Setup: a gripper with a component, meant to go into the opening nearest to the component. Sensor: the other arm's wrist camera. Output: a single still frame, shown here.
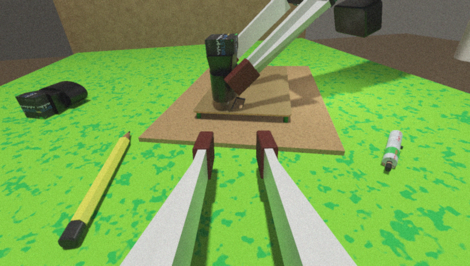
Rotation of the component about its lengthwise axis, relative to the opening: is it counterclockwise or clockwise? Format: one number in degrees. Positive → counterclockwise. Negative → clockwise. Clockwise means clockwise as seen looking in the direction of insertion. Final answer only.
1
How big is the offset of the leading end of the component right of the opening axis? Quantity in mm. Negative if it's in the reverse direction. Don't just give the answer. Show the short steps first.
Lower end at x=226, y=100, opening at x=238, y=102
Gap along the axis ≈ 1.6 mm
Pushed straight in, it lands at x=226, y=101
Its miss has a component of 12.3 px left
Scale that way ≈ 0.83 px/mm
Offset = 12.3 / 0.83 = 14.8 mm
Final answer: -14.8
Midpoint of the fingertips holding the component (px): x=222, y=78
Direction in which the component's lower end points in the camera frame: [0.05, 0.84, 0.53]
